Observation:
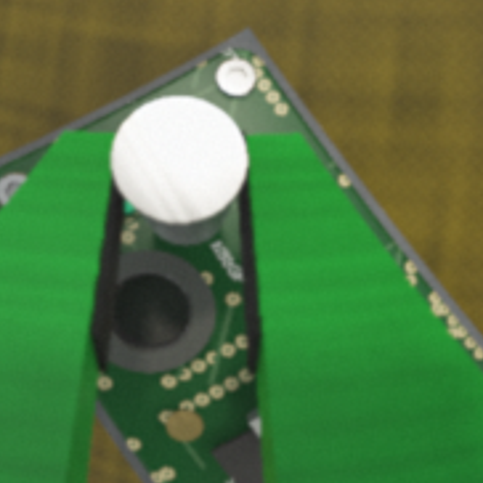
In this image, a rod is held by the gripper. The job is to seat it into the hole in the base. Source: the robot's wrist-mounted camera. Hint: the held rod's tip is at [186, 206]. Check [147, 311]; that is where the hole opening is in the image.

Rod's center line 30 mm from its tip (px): [180, 172]
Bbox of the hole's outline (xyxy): [105, 273, 189, 349]
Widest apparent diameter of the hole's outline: 85 px
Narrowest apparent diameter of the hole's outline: 76 px
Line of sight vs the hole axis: 4.7 degrees

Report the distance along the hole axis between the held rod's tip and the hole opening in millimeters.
Hard to tell when looking along the axis: probably 0 to 9 mm. A look from the side would settle it.
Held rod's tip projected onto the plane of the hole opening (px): [187, 210]

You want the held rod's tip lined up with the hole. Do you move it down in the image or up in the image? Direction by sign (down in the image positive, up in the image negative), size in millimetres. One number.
14.6

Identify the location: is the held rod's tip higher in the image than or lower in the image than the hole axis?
Higher
